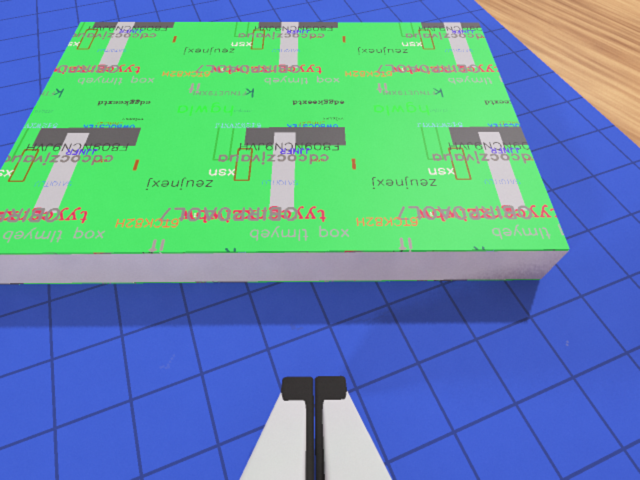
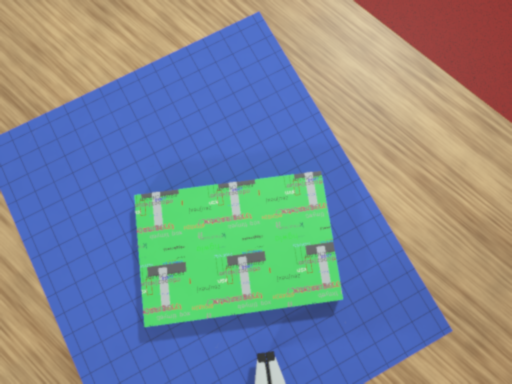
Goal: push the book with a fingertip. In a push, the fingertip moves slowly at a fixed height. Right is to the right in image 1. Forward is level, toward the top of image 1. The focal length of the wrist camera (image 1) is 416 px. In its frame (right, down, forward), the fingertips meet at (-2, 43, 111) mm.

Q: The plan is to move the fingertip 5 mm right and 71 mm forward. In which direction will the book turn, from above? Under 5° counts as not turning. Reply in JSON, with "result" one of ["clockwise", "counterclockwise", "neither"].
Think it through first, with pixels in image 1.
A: The push goes from (314, 401) to (328, 194).
In image 1, it goes mostly up.
The center of mass is at (277, 132). Projected to the push's height, it's at (276, 127).
The push's line passes right of the center of mass.
Pushing up, right of the center of mass, turns it counterclockwise.
Answer: {"result": "counterclockwise"}

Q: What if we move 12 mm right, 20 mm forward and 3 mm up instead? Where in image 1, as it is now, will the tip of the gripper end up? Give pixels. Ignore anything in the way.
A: (355, 325)

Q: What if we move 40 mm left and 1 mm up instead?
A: (162, 400)
